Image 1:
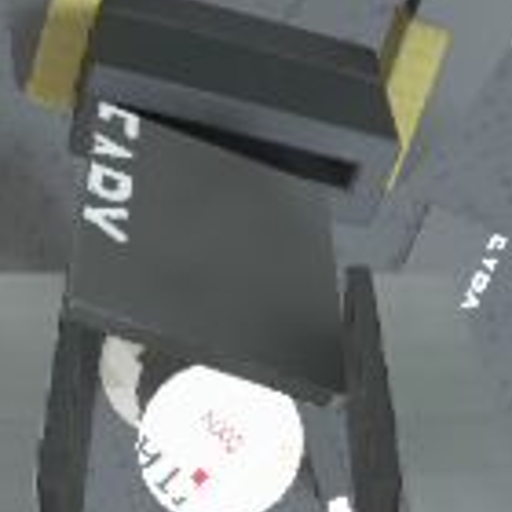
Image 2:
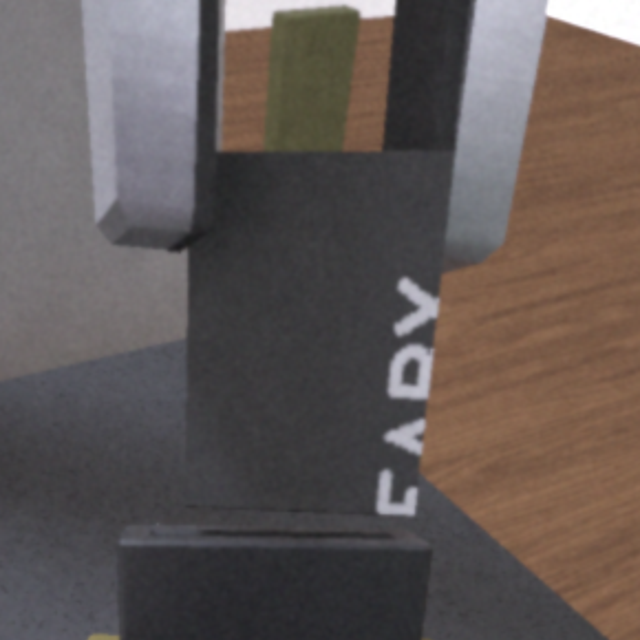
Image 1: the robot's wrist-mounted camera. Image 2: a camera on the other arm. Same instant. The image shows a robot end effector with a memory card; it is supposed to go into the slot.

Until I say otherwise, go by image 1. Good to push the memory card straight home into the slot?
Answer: No. Twist the memory card 7 deg counterclockwise, as seen from its rear end. Shift the memory card 2 mm right and 1 mm away from the camera. Then guide it straight in.
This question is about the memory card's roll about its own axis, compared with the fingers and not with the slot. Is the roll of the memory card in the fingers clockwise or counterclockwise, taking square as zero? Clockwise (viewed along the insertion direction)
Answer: clockwise
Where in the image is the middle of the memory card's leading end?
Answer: (211, 153)
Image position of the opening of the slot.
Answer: (235, 150)
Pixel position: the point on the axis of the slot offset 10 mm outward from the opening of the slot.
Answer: (238, 202)
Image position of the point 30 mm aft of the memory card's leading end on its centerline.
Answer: (209, 344)
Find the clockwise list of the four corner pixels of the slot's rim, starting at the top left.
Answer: (118, 106), (358, 167), (348, 193), (110, 133)
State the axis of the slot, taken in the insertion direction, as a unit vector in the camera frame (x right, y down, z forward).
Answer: [-0.02, -0.53, 0.85]
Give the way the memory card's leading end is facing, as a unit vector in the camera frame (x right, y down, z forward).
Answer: [0.00, -0.55, 0.84]
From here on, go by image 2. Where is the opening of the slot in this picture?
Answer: (271, 534)
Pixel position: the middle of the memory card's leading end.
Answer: (297, 511)
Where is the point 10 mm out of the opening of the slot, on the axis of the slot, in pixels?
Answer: (276, 436)
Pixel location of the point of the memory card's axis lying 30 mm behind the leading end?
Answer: (318, 180)
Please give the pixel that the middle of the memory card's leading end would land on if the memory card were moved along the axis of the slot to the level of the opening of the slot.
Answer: (296, 535)
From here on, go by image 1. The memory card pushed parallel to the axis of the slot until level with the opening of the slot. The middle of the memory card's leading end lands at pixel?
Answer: (211, 141)
